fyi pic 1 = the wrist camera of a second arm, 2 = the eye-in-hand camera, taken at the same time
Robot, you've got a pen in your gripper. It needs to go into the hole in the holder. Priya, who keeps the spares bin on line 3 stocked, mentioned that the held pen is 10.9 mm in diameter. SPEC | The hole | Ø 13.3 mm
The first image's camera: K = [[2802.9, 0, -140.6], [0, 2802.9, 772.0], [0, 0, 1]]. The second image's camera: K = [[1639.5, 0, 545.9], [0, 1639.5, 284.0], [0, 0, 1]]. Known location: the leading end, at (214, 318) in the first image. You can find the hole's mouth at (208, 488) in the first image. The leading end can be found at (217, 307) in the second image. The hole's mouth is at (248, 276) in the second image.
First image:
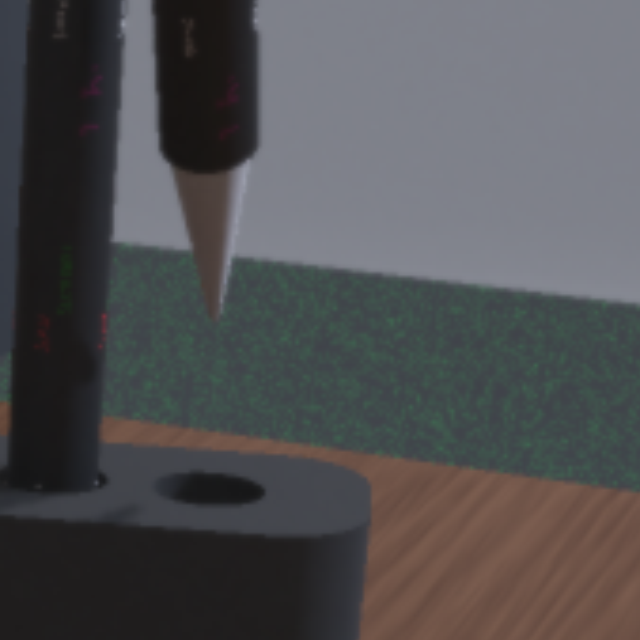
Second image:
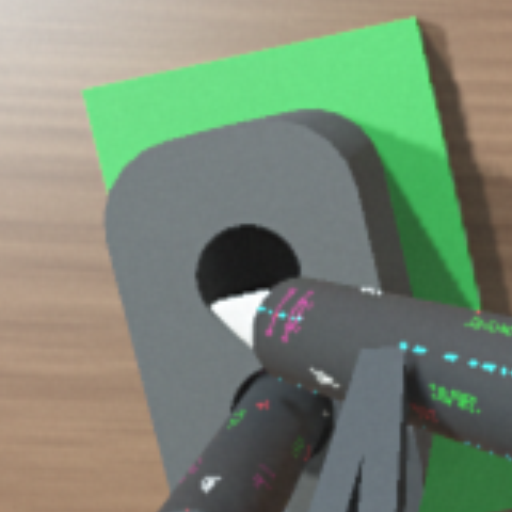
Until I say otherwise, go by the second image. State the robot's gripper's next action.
Tilt the pen's tail end 29° to the left and 2° toward the bottom of the picture, pivoting on its leading end. Move the pen 1 mm toward the top of the picture. Then slide it straight in.
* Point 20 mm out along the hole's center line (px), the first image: (221, 321)
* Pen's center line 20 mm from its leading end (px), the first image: (210, 181)
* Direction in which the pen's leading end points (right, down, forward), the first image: [0.12, 0.62, 0.77]
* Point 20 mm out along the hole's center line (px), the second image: (222, 299)
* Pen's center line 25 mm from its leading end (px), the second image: (300, 330)
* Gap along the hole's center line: 20 mm
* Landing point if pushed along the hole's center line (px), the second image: (244, 283)
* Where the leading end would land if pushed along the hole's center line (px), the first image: (202, 486)
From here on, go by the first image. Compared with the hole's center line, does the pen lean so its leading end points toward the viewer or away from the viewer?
Away
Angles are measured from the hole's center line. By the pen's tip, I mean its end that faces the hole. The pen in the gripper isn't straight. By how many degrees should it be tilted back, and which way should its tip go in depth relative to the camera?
29°, tip toward the camera
